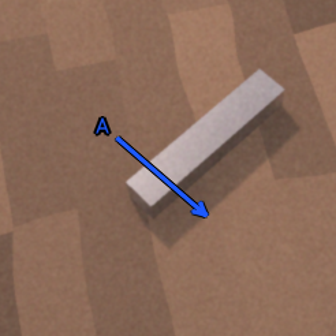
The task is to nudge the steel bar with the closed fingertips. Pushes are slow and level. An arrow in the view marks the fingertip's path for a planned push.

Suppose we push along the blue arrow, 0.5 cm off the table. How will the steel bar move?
It slides, and turns counterclockwise by about 40° (seen from above).
